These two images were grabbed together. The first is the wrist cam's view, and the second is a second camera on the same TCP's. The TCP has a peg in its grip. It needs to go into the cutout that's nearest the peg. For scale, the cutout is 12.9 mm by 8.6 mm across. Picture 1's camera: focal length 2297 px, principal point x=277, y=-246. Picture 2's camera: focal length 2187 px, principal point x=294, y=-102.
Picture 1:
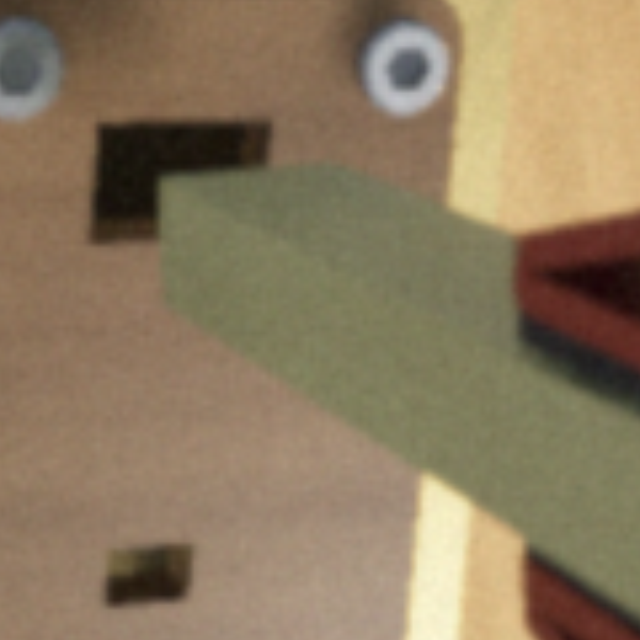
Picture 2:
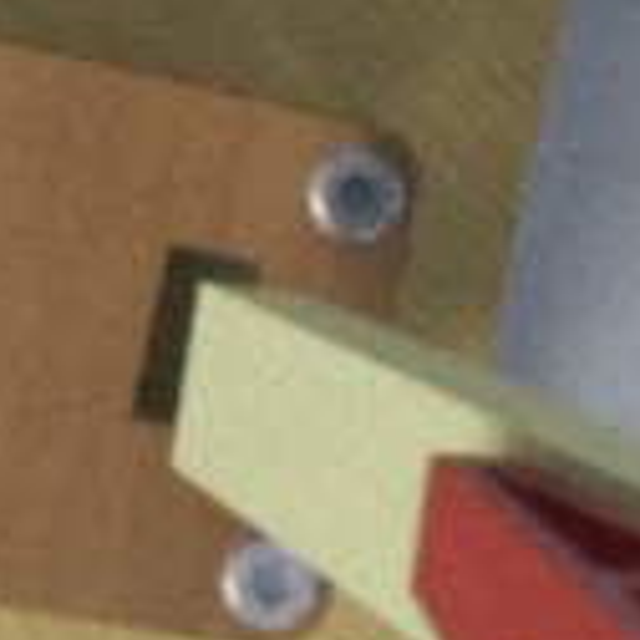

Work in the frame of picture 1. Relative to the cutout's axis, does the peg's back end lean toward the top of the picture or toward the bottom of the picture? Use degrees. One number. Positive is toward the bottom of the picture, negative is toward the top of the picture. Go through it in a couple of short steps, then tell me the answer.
Tip at x=246, y=229
30 mm back along its center line: x=451, y=334
If it were straight, that would be at x=444, y=406
The difference has a component of 68.4 px toward the top of the picture
At about 18.09 px/mm, that's 68.4 / 18.09 = 3.8 mm
Its back end leans asin(3.8 / 30) = 7° that way, so its tip points toward the bottom of the picture
Answer: -7
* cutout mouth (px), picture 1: x=181, y=181
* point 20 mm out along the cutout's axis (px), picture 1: x=286, y=276
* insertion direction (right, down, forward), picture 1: [-0.36, -0.12, 0.92]
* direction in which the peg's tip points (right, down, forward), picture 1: [-0.37, 0.01, 0.93]
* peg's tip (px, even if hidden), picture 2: x=239, y=377
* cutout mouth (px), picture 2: x=205, y=342
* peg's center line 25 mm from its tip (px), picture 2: x=391, y=463
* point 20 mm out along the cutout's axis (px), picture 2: x=273, y=389
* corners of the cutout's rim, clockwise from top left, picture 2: x=168, y=243, x=280, y=266, x=241, y=440, x=128, y=419
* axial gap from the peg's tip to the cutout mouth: 11.1 mm
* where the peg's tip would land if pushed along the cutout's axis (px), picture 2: x=203, y=352
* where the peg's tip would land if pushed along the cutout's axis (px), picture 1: x=191, y=180
